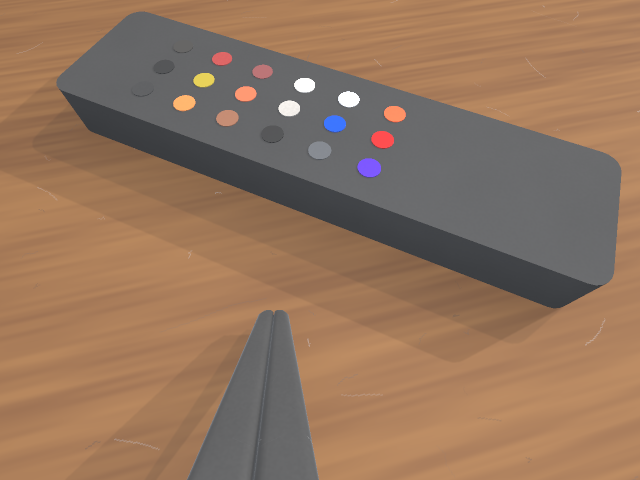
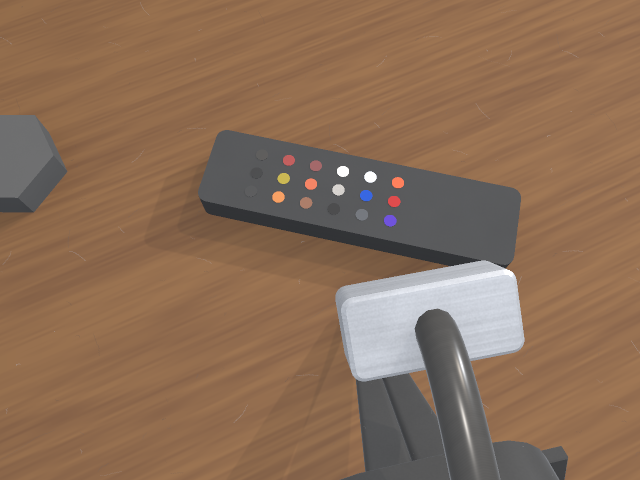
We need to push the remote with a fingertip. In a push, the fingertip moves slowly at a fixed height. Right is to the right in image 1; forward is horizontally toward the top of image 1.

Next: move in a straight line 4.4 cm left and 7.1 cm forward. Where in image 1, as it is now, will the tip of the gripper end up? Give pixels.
(163, 124)

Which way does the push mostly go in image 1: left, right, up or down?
up

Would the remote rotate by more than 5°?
Yes.
